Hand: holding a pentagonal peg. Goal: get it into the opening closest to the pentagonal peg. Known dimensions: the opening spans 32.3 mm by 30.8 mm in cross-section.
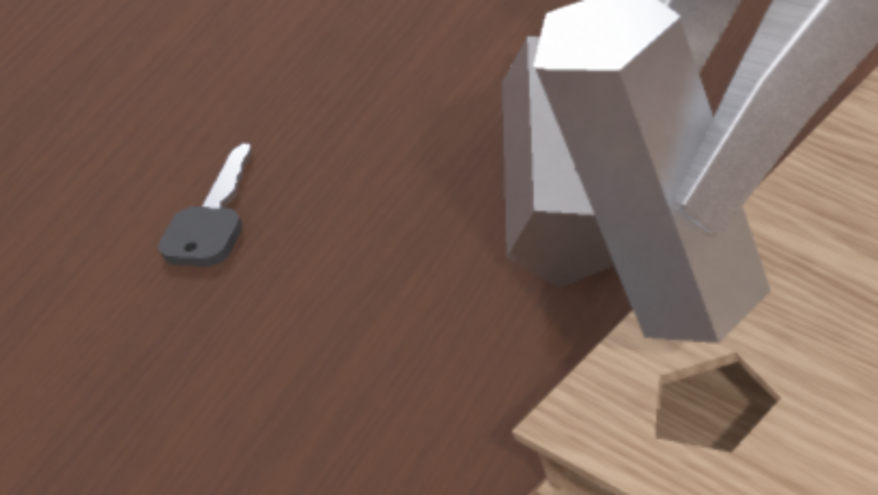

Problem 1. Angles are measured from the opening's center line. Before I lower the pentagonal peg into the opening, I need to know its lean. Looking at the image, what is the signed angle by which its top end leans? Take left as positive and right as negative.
6°

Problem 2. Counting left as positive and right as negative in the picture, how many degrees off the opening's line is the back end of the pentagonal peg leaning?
6°

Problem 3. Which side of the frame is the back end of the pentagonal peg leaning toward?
Left

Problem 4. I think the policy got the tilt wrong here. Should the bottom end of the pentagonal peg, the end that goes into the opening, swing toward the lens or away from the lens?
away

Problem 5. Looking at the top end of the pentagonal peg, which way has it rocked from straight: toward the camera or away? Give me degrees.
Away from the camera, 7°

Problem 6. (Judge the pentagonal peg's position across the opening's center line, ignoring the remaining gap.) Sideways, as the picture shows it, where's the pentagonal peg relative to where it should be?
Too far right
